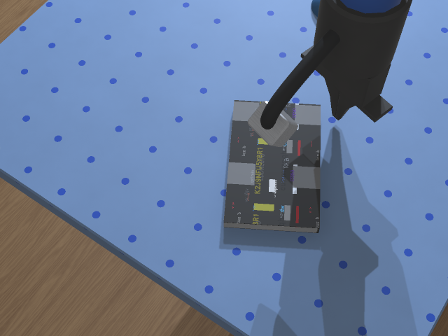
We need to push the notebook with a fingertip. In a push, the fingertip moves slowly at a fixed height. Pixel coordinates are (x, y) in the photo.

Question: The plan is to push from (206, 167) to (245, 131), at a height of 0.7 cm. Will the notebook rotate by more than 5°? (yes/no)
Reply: yes
